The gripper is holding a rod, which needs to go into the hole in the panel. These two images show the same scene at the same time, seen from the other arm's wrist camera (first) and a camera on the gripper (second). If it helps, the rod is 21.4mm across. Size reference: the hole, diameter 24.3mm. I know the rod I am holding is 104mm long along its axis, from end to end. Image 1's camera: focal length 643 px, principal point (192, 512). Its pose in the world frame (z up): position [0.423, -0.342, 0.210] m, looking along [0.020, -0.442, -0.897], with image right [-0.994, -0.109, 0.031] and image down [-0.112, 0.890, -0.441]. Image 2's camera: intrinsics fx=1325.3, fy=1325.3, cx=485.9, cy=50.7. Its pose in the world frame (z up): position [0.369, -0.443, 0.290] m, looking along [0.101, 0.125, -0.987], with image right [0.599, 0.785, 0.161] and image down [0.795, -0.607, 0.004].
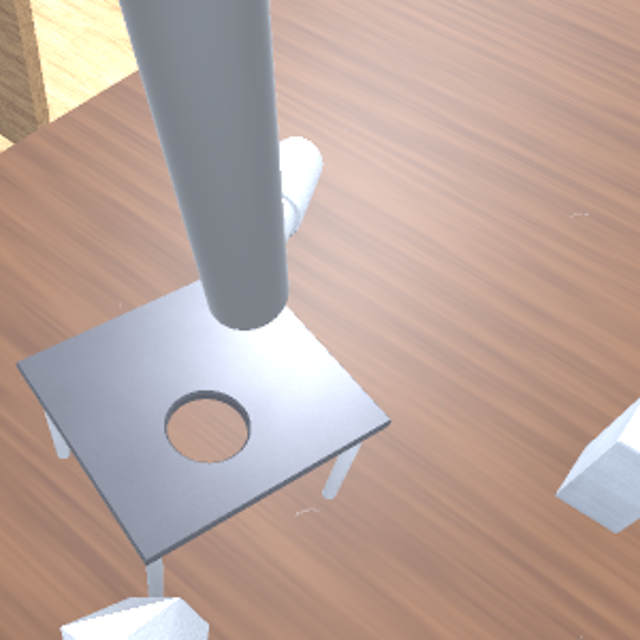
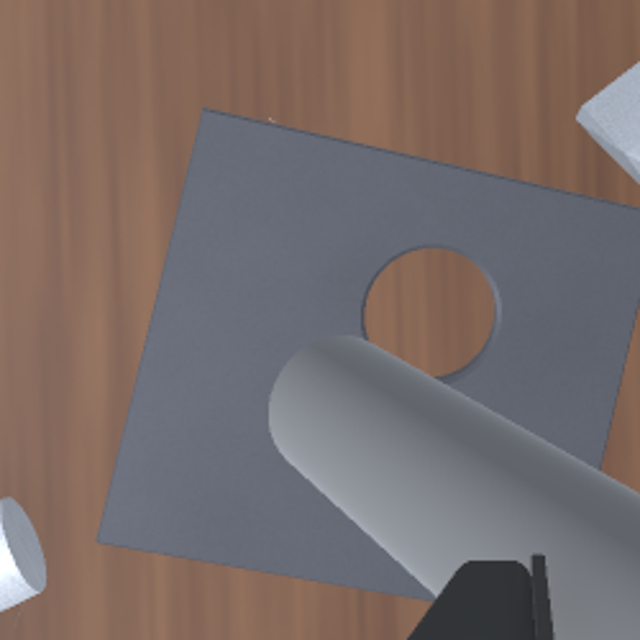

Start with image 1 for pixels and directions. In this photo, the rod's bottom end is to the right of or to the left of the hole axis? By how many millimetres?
6.5 mm right
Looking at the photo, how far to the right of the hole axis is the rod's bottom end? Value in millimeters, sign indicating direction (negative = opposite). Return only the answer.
6.5
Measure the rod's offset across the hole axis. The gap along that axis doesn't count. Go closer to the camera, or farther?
Closer.
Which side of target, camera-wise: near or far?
Far.
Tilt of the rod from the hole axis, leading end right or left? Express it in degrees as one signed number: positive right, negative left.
11
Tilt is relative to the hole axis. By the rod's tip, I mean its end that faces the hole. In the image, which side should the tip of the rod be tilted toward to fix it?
Left
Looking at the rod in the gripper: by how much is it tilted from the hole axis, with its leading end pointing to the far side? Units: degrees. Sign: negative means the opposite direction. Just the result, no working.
14
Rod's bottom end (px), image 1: (247, 293)
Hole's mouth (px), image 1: (207, 425)
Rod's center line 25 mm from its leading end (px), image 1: (236, 230)
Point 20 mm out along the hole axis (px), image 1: (211, 383)
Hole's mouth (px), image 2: (431, 315)
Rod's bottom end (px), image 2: (335, 405)
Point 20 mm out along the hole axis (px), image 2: (446, 339)
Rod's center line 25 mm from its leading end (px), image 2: (399, 451)
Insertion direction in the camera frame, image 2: [-0.16, 0.00, 0.99]
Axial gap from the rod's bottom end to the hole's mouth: 34.9 mm
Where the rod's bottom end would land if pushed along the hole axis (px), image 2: (326, 353)
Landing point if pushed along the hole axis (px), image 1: (235, 377)
